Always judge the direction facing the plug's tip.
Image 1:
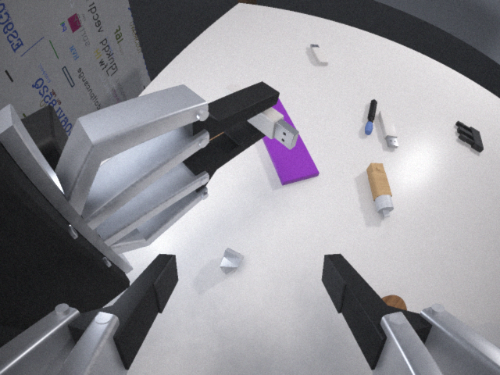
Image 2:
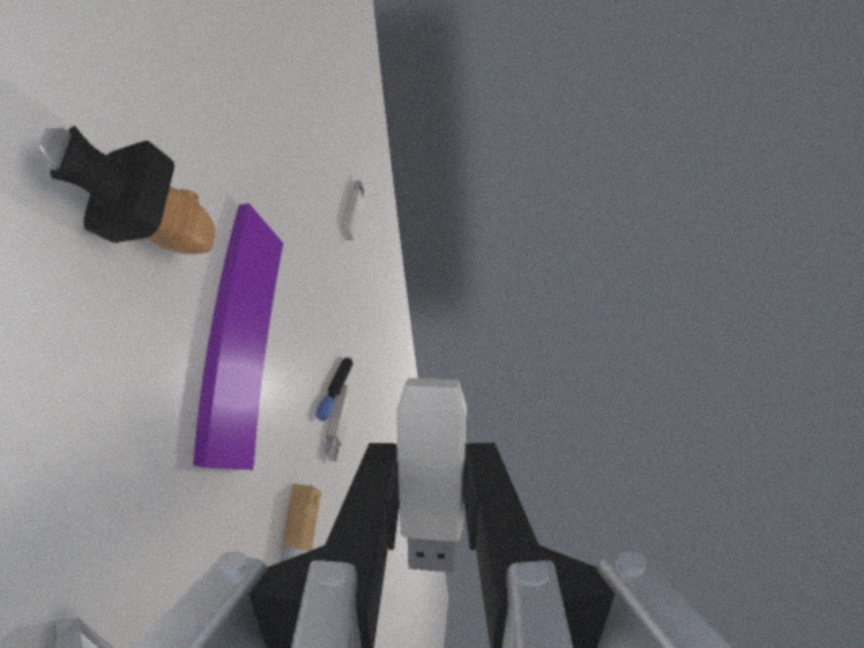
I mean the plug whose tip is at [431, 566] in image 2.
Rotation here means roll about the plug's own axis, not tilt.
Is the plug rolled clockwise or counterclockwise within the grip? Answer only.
Counterclockwise
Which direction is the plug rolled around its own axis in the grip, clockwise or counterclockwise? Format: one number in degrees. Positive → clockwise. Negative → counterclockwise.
-7
